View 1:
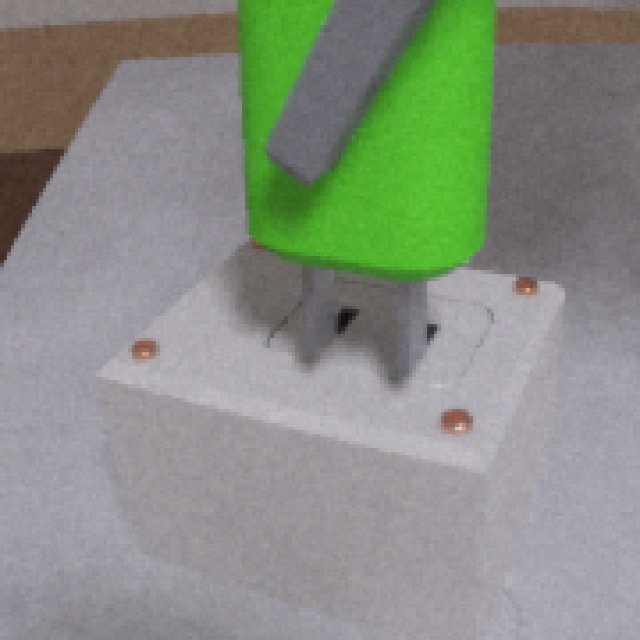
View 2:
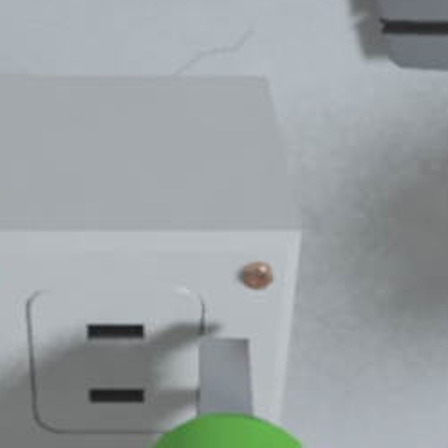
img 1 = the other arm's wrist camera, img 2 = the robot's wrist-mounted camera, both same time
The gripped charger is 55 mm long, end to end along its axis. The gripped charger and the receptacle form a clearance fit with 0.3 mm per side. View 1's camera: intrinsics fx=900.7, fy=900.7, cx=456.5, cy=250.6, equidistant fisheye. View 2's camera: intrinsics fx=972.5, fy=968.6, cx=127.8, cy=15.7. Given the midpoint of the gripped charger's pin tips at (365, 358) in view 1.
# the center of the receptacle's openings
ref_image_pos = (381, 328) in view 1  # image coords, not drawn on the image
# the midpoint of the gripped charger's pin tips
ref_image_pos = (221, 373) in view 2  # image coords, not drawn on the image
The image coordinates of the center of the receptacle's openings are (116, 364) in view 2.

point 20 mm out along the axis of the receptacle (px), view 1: (379, 202)
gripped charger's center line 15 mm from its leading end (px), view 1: (364, 252)
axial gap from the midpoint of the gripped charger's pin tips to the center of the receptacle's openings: 4 mm
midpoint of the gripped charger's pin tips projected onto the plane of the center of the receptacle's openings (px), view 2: (218, 347)
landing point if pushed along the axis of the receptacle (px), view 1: (366, 385)
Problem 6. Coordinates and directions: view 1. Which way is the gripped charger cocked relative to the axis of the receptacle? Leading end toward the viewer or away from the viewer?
toward
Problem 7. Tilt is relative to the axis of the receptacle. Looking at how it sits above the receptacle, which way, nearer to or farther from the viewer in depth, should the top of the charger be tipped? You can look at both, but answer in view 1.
Toward the viewer
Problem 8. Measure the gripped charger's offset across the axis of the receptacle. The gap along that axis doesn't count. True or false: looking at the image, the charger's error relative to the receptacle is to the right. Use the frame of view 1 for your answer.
False
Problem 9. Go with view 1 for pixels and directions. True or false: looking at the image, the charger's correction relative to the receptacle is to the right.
True
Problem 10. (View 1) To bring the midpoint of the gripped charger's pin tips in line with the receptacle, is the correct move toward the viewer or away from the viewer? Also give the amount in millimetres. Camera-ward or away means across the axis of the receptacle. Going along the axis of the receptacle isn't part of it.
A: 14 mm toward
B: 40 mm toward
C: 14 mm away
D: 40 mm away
C
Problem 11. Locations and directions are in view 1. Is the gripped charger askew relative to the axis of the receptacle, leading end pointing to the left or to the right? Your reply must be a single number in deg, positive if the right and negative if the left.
-1
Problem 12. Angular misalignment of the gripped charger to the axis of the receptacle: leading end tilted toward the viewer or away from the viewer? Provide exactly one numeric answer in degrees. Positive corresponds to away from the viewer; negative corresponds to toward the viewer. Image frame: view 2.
0
